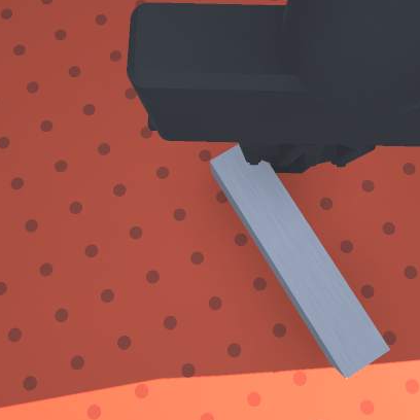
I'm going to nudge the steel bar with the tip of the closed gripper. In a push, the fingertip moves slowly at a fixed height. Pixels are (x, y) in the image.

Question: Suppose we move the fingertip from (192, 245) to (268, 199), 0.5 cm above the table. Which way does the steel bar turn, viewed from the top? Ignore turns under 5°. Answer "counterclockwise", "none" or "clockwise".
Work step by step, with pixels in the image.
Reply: In the image, it goes mostly right.
The center of mass is at (291, 251).
The push's line passes above the center of mass.
Pushing right, above the center of mass, turns it clockwise.
Answer: clockwise
